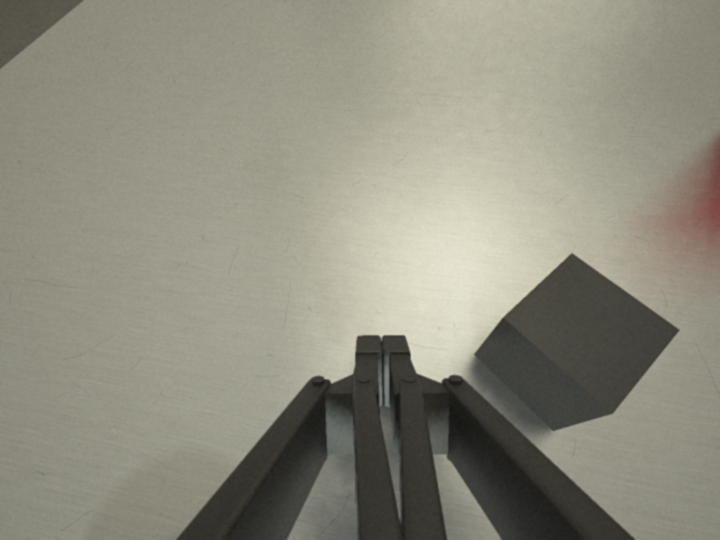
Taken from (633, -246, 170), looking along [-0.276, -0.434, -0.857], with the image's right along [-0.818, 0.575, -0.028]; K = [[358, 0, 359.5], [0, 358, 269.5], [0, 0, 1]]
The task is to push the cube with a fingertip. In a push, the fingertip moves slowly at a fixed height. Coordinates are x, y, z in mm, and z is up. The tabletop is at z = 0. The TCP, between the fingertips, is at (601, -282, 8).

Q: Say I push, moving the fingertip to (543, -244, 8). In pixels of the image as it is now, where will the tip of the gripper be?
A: (533, 354)

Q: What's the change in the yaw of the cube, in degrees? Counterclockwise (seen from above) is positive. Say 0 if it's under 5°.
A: -9

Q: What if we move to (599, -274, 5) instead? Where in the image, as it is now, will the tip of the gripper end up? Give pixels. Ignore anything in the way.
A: (396, 374)
